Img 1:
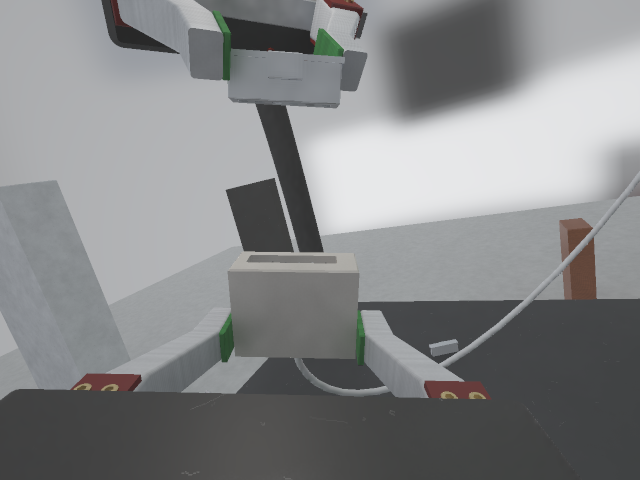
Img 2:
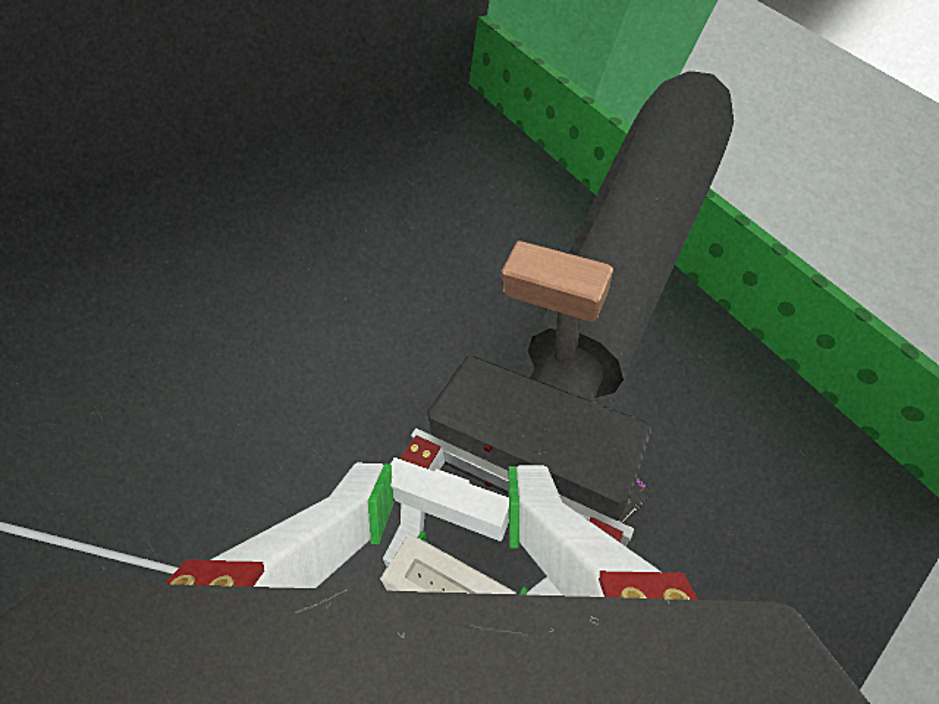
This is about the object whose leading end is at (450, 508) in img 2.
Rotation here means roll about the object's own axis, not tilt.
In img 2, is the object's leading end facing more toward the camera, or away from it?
away

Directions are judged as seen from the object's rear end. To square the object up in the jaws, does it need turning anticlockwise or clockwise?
anticlockwise
